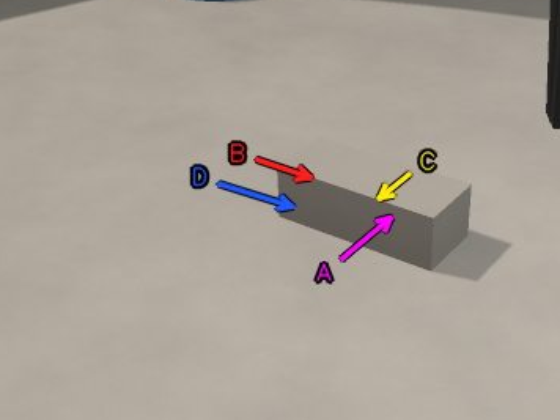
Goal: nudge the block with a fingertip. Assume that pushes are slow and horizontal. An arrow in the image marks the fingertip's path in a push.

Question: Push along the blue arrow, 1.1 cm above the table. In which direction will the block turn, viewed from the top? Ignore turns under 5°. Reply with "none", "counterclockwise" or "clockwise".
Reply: none
